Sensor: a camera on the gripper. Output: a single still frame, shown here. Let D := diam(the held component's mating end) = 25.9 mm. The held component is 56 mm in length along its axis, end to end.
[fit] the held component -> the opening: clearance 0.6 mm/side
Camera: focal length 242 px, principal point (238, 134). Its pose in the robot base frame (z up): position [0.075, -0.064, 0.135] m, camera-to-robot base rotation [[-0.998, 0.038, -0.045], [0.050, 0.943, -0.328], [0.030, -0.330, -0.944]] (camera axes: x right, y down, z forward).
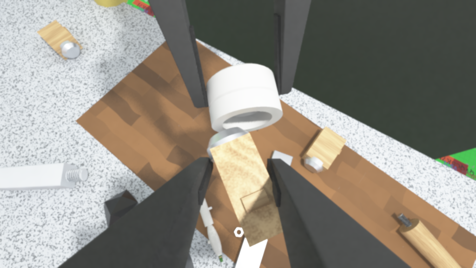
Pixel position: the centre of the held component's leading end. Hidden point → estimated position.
(225, 134)
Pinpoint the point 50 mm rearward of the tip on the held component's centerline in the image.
(261, 220)
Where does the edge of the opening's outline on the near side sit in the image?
(247, 112)
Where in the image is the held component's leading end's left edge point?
(209, 141)
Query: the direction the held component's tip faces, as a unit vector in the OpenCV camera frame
[-0.39, -0.89, 0.25]
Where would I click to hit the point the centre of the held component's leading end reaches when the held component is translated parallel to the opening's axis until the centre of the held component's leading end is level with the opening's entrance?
(224, 130)
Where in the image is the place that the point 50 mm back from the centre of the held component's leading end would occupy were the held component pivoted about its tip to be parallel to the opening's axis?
(240, 227)
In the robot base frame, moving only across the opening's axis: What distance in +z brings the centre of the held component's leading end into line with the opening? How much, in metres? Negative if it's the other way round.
0.0101
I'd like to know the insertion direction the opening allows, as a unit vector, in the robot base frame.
[0.12, -0.99, 0.04]
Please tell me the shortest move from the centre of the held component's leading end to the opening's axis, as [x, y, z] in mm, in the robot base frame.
[-12.5, -1.1, 10.1]
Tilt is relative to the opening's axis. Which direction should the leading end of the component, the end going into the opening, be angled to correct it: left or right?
right
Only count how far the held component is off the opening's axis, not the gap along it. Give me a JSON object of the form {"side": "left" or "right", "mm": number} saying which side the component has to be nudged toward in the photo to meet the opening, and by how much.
{"side": "right", "mm": 13.3}
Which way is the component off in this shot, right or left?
It's off to the left.
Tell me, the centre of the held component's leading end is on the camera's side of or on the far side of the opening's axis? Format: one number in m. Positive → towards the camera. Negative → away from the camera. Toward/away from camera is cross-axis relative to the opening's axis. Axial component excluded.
-0.0090
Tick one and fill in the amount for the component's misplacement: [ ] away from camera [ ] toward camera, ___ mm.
Away from camera, 9.0 mm
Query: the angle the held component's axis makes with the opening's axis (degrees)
13 degrees
